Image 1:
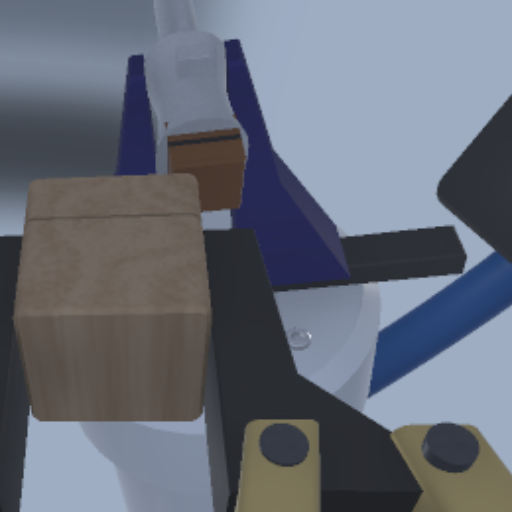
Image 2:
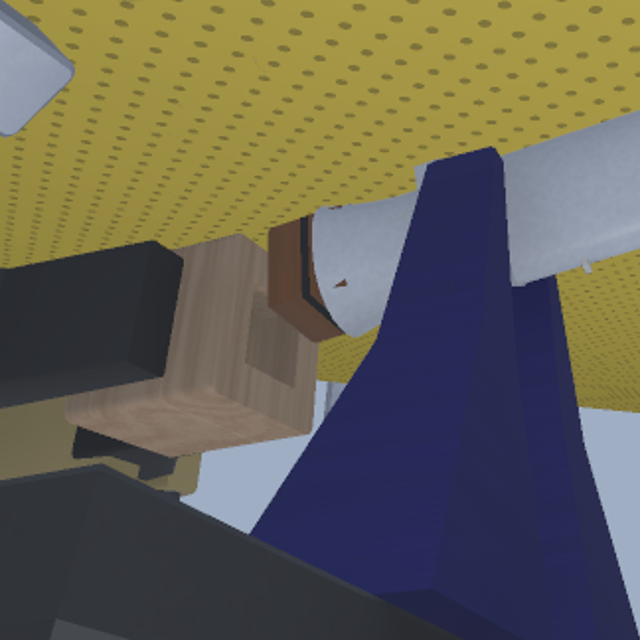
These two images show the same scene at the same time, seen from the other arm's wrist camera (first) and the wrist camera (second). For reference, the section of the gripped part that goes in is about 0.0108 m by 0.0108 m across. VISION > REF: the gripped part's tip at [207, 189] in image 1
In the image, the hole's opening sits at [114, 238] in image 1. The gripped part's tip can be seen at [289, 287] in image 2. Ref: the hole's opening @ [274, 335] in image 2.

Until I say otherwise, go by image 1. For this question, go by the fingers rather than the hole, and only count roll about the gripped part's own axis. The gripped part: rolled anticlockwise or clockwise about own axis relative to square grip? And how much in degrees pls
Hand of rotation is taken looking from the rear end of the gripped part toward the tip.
5° anticlockwise

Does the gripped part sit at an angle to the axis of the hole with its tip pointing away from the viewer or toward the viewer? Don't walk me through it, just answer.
Away

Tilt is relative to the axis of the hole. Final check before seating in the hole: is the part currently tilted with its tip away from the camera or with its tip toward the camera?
It is tilted with its tip 8° away from the camera.

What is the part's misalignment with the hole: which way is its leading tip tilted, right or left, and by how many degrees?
Right, 4 degrees

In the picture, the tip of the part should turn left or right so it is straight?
left

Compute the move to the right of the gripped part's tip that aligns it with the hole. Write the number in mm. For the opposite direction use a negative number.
-14

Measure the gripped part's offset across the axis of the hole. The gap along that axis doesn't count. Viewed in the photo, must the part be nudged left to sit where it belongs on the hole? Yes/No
Yes
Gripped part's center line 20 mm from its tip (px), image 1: [190, 101]
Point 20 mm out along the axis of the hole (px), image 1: [114, 153]
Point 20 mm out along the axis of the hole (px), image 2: [404, 308]
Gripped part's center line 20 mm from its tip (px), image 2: [442, 238]
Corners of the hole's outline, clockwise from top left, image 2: [254, 280], [301, 311], [294, 389], [244, 362]
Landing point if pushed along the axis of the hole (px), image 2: [210, 305]
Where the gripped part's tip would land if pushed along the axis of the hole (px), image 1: [214, 241]
